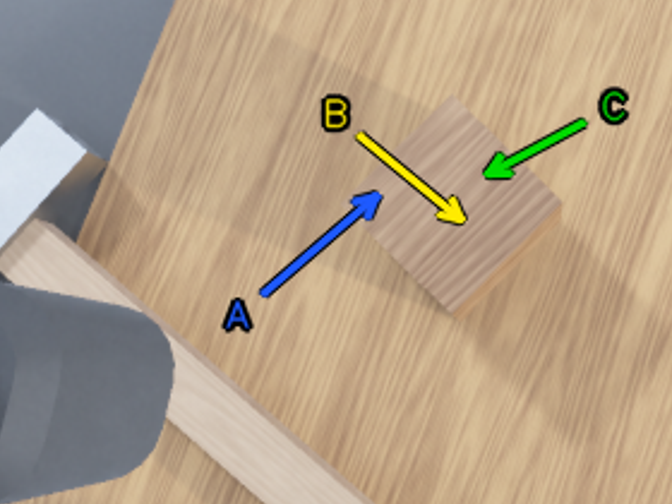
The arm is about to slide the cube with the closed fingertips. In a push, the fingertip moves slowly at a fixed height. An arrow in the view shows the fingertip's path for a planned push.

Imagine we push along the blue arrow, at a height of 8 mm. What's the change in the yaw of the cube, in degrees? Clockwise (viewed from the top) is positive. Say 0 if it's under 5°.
24
